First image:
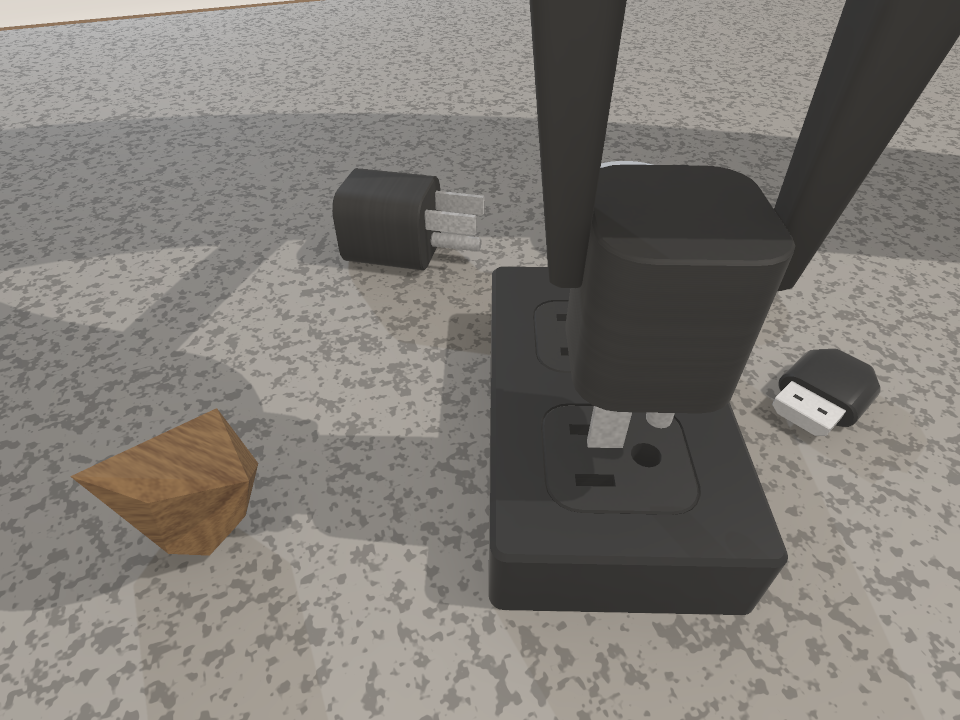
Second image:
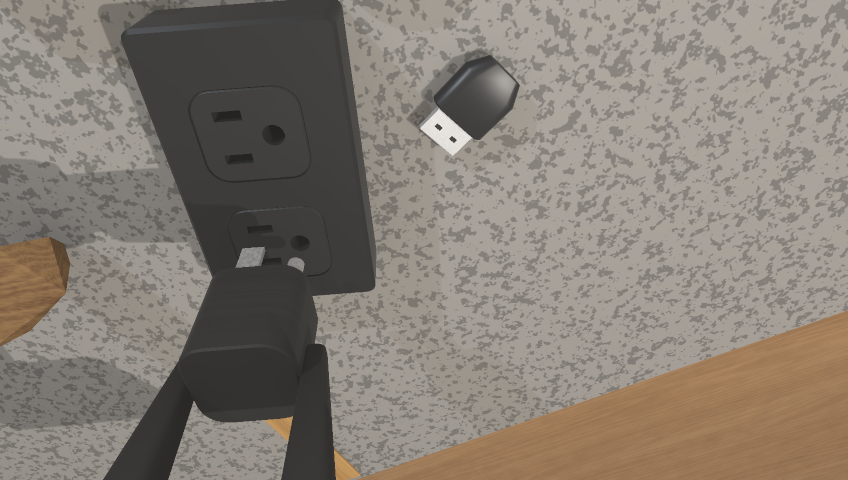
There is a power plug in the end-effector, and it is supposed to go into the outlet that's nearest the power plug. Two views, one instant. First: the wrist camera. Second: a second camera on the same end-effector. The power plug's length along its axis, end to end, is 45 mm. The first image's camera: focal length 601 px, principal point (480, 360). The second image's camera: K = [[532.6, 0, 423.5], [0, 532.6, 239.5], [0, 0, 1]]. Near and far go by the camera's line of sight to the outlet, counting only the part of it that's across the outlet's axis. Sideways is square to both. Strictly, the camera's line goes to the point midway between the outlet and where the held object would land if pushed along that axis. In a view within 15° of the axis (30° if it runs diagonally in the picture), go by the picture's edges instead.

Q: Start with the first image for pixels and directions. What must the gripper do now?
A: It's lined up and straight, so slide it straight in.
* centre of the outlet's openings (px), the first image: (616, 454)
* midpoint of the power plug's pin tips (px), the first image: (627, 419)
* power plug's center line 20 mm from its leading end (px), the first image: (647, 341)
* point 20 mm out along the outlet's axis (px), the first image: (634, 384)
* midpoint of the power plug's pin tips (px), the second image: (276, 264)
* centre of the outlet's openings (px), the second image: (281, 244)
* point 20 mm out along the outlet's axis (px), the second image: (269, 286)
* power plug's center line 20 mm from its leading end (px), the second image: (264, 311)
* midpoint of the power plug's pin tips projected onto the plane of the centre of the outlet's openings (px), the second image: (282, 243)
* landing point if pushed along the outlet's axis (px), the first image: (618, 453)
